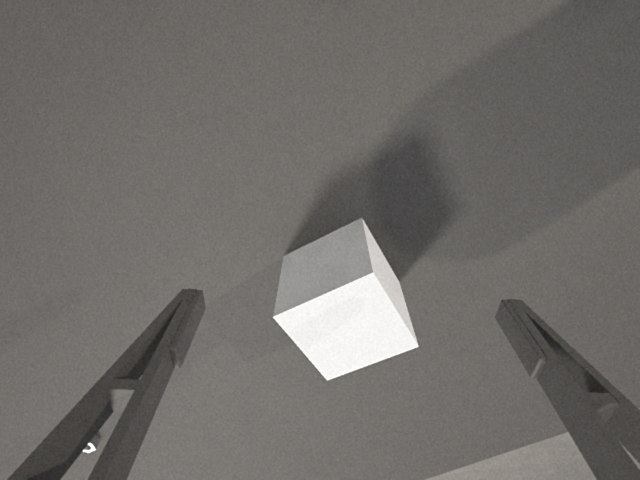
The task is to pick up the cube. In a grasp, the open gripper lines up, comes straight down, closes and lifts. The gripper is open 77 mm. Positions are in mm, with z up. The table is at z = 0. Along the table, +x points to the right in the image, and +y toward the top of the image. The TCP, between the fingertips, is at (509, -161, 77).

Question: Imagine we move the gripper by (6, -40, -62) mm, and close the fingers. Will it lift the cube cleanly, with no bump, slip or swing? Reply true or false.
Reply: true

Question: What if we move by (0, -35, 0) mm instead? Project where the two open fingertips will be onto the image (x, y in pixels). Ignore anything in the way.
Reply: (224, 385) and (470, 392)

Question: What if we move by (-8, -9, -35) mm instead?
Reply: (213, 254) and (427, 261)

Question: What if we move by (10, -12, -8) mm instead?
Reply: (251, 314) and (508, 322)

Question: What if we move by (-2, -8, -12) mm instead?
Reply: (212, 292) and (466, 300)

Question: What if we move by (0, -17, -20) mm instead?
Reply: (230, 299) and (459, 306)
